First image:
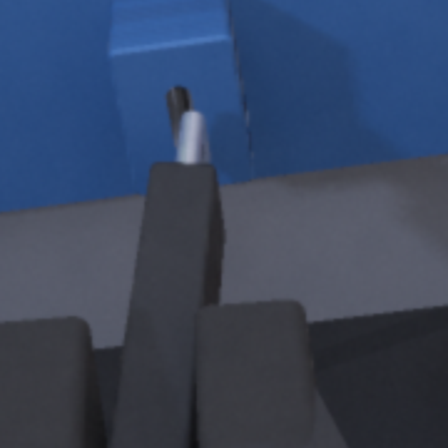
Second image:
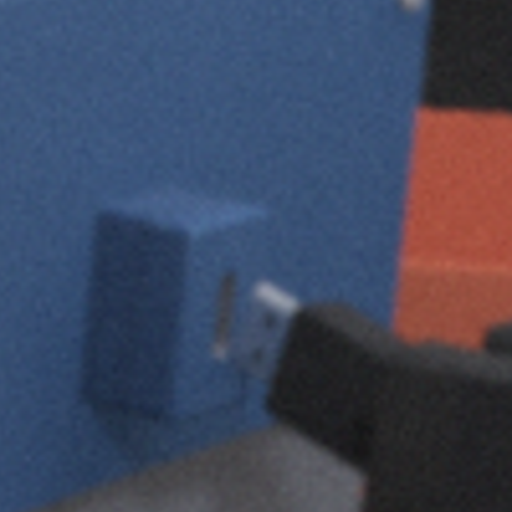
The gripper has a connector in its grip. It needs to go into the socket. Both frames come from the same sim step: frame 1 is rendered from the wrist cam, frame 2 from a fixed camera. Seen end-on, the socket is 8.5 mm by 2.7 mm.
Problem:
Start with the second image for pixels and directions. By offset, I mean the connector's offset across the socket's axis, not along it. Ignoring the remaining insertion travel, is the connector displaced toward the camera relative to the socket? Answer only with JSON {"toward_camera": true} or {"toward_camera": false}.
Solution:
{"toward_camera": false}
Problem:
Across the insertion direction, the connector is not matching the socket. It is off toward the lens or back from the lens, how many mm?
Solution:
Back from the lens, 1.4 mm.
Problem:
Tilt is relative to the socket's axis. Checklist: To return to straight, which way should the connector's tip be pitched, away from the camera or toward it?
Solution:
The tip should be pitched 6° toward the camera.
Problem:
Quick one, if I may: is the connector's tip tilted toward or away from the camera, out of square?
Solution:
Away
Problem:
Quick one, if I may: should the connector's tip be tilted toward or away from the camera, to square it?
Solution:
Toward
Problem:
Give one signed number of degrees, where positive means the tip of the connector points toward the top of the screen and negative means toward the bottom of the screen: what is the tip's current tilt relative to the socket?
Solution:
14
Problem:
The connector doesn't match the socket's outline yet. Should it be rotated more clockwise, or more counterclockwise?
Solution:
It should be rotated more counterclockwise.
